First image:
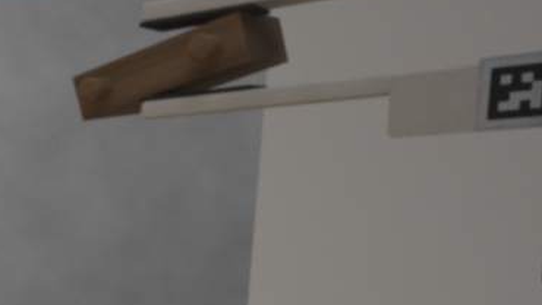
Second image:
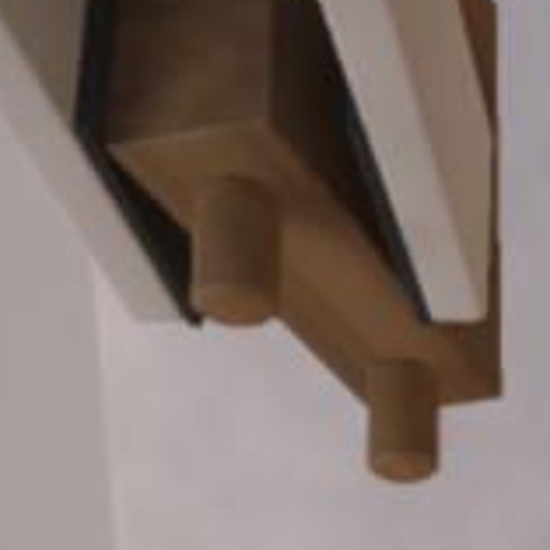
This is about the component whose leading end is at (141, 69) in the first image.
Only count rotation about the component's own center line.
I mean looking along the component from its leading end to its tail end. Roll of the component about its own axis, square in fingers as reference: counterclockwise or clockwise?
counterclockwise

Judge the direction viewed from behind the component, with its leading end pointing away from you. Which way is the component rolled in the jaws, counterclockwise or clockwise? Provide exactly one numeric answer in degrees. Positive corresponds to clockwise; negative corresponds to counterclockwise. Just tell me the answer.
13

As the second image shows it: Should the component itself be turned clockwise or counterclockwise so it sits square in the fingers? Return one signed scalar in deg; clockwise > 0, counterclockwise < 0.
13

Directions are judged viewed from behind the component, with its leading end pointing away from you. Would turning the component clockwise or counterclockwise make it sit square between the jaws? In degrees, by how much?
counterclockwise, 13 deg

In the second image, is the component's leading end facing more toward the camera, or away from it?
toward
